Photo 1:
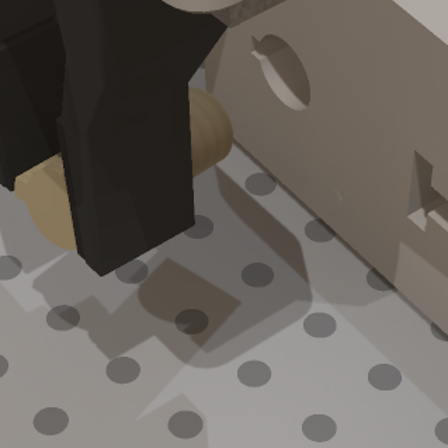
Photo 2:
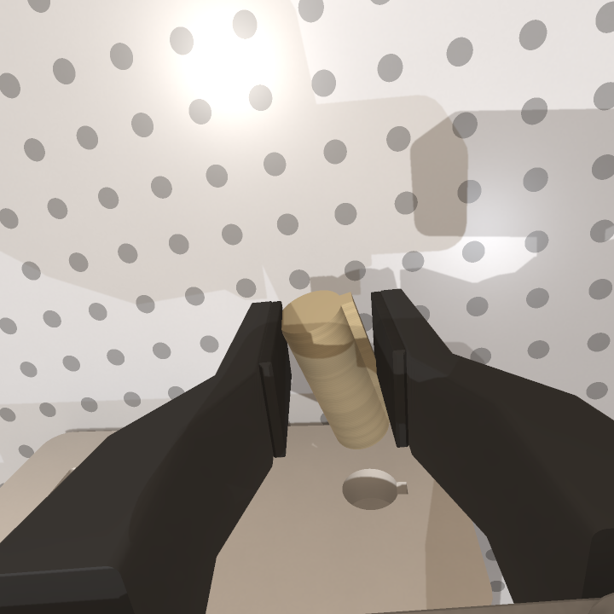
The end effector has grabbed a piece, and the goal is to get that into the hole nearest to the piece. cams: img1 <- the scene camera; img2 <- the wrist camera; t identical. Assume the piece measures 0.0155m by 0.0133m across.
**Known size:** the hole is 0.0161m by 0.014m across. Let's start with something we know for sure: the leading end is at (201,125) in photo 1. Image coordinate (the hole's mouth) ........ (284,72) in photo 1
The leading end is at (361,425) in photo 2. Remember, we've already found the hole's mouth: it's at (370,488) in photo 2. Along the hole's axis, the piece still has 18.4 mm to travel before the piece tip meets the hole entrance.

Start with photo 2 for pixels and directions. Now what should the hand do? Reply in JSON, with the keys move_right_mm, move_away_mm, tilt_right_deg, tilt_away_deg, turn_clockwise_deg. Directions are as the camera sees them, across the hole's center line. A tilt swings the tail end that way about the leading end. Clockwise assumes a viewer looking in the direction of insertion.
{"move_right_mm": 1.0, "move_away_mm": -0.6, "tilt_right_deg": 14, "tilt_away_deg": 13, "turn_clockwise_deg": 6}
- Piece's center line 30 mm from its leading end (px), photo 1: (81,196)
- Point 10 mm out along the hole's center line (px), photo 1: (237,97)
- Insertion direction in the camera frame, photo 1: [0.76, -0.48, 0.43]
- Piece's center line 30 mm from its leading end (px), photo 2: (318,330)
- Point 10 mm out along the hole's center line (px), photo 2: (367,456)
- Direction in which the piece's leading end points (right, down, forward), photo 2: [0.35, 0.77, 0.53]
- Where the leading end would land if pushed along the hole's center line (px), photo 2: (366,486)
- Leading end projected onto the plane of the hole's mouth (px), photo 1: (288,78)
